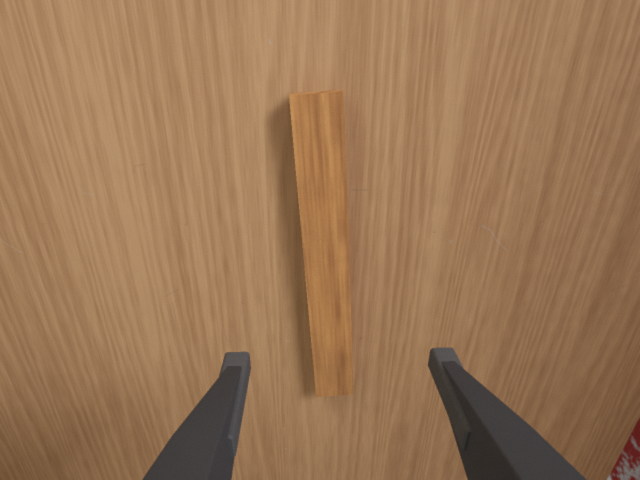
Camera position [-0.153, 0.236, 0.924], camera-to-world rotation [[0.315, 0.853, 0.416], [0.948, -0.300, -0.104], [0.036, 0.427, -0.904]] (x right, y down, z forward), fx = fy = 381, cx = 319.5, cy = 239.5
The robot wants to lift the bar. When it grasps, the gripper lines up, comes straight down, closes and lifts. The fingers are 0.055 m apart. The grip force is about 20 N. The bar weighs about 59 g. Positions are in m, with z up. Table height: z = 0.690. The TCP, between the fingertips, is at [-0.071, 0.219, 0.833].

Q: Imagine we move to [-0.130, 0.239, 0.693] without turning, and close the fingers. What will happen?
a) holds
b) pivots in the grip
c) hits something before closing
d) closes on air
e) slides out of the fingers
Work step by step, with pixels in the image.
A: Open fingertips: [274, 98] and [371, 98]
Their height above the table: 0.003 m
Way in: clear.
The fingers overlap it by 0.012 m from their tips.
Width at the pads: 0.029 m
Once gripped, the pads press on it head-on.
Weight: about 59 g
Center of mass: [326, 267], 0.108 m horizontally from the middle of where it's gripped
The pads can hold that.
Answer: a
